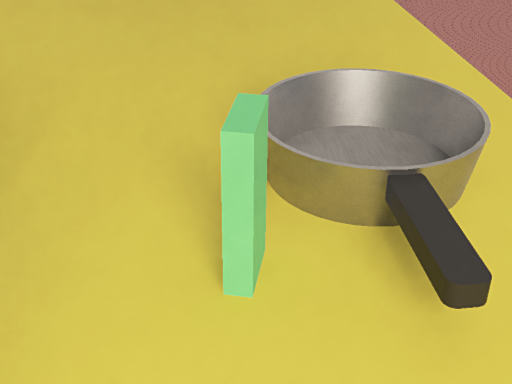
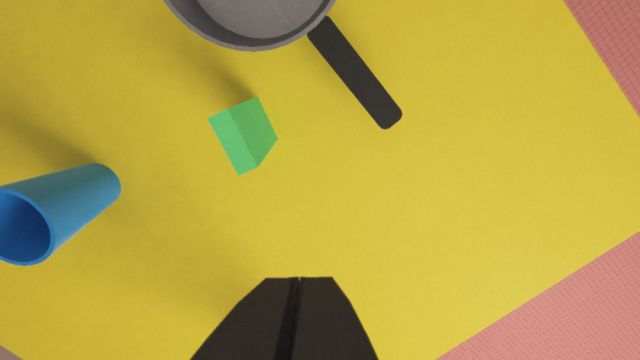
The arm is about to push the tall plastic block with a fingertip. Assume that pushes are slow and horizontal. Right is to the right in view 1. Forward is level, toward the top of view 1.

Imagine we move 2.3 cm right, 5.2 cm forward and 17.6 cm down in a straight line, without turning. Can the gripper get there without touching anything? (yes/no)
yes

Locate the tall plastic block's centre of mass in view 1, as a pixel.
(245, 196)
